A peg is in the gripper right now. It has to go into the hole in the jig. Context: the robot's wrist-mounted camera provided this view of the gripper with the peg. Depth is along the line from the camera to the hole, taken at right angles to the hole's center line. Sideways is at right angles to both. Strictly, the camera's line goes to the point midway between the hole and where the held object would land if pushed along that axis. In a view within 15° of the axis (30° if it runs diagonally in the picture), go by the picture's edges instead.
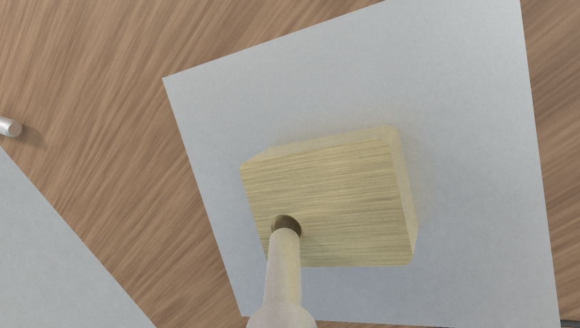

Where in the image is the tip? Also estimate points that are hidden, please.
(284, 239)

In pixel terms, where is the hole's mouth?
(286, 230)

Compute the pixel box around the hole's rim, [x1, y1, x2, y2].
[273, 217, 300, 243]

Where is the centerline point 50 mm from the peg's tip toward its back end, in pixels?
(282, 312)

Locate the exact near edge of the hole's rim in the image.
(294, 221)

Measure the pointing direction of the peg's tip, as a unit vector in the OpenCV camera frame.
[0.00, -0.31, 0.95]

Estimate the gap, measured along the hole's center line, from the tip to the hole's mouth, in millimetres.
4 mm

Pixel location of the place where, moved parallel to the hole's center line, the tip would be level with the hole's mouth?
(287, 235)

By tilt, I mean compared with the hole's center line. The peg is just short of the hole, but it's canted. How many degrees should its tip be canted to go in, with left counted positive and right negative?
-18°

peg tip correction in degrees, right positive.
18

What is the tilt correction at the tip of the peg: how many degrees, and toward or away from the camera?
15° toward the camera

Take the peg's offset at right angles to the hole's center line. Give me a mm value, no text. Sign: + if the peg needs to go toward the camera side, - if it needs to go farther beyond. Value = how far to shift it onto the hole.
2

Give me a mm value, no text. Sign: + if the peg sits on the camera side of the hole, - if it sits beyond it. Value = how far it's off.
-2
